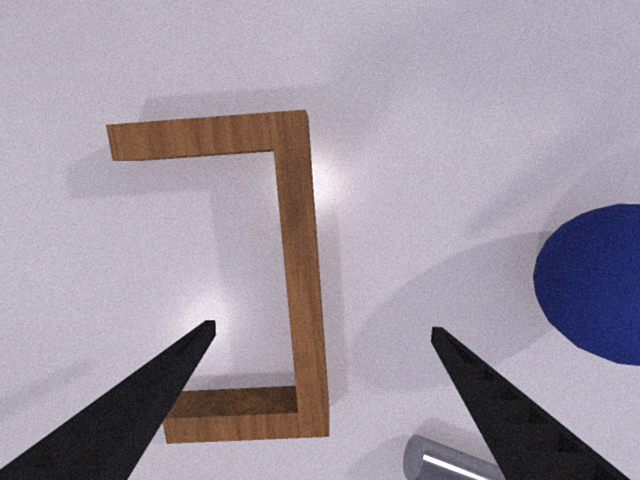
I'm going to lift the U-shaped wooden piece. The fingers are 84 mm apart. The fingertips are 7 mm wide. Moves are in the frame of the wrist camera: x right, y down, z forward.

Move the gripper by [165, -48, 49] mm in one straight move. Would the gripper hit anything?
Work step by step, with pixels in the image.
Path of the gripper's tip: [323, 330] to [632, 216]
Height above the table: 54 mm to -8 mm
After 55 mm, a finger hits the ball at [567, 298].
Answer: Yes

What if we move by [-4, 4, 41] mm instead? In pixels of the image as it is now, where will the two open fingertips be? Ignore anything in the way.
[233, 315] and [398, 320]
